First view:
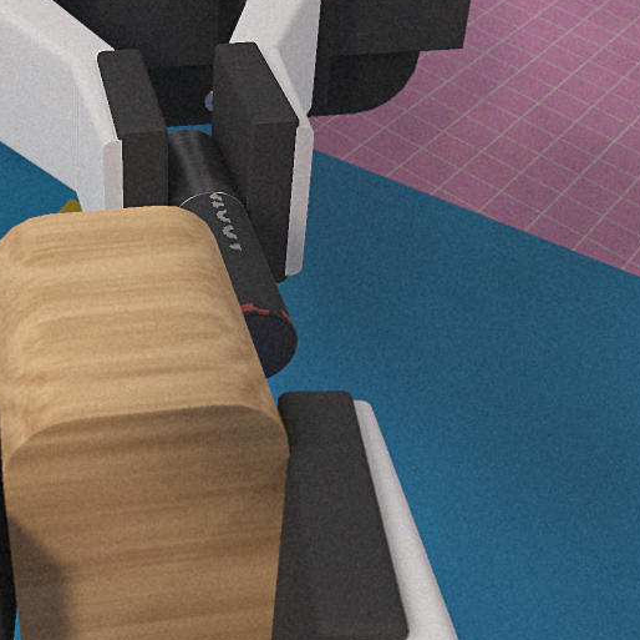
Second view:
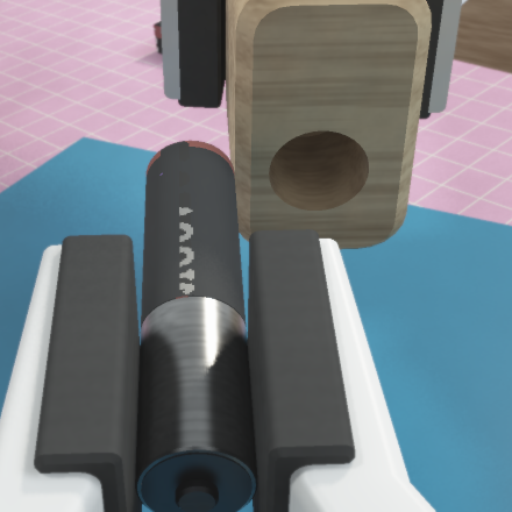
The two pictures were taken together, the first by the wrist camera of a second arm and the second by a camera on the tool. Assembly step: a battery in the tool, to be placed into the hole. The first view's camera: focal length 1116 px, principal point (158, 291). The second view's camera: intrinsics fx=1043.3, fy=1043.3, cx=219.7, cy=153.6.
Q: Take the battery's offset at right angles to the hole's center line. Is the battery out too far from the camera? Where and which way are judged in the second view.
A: No
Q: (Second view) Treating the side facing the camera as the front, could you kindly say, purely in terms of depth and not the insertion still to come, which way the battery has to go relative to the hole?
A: Toward the back
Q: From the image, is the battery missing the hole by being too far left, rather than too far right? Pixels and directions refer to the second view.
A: Yes
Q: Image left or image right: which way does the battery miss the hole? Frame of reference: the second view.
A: Image left
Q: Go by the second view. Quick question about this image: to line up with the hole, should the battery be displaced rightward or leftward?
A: It should be displaced rightward.
